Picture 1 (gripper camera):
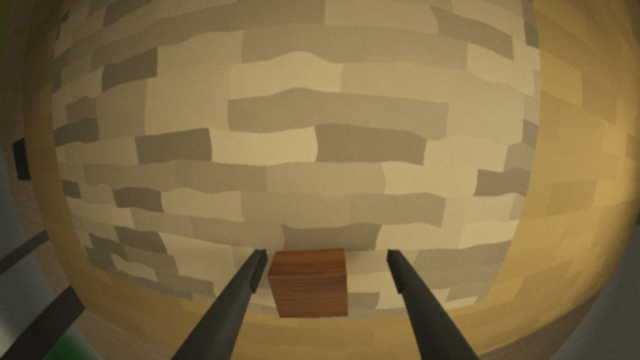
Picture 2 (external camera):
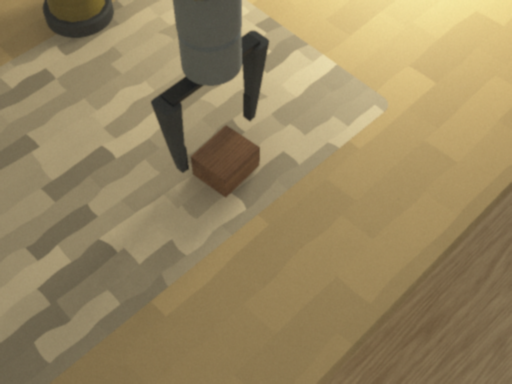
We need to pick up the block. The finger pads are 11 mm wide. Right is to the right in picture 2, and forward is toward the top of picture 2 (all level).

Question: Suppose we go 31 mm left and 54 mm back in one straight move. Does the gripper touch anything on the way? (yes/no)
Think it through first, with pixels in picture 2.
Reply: Path of the gripper's tip: [217, 142] to [186, 181]
Height above the table: 13 mm to 13 mm
After 34 mm, a finger hits the block at [234, 130].
Answer: yes
